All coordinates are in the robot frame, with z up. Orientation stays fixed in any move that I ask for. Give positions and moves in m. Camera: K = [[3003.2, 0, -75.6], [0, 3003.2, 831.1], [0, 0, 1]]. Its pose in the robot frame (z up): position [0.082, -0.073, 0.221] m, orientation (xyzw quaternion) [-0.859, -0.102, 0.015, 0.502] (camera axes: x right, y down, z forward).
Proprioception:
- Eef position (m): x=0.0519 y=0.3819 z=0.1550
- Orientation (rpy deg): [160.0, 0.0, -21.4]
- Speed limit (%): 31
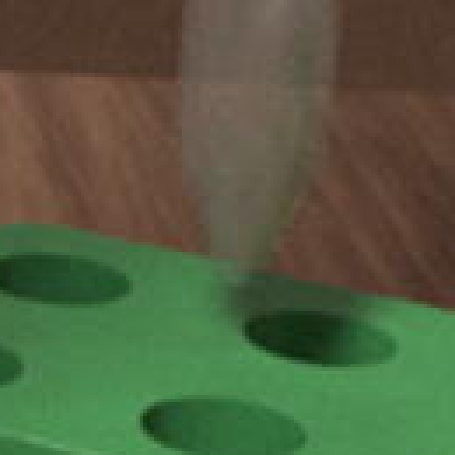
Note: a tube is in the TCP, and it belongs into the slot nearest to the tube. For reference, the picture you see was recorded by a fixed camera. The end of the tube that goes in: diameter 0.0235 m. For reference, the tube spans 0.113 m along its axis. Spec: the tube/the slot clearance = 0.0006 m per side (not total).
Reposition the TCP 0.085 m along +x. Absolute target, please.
x=0.1369 y=0.3819 z=0.1550
